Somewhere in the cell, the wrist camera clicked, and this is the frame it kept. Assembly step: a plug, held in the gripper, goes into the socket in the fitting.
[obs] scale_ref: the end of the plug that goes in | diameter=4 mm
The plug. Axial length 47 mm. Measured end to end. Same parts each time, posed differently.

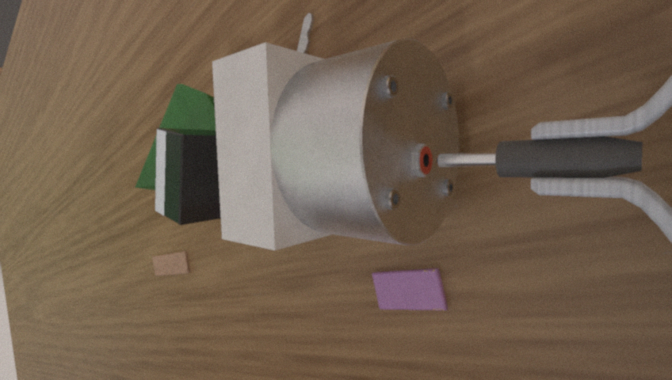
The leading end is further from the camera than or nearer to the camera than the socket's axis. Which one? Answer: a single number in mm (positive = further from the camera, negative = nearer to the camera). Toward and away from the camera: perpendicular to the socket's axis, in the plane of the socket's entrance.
0.1

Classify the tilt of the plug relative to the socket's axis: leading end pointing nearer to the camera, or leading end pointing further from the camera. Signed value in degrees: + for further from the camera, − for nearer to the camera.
0

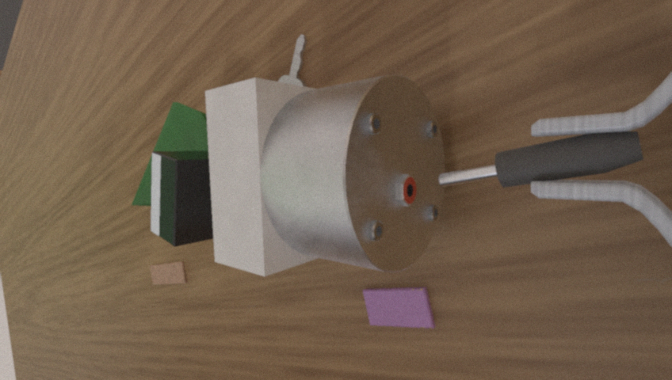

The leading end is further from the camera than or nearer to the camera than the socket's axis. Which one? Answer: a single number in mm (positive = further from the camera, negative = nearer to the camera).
-0.1

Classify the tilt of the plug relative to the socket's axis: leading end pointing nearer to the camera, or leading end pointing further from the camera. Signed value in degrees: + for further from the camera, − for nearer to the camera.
2
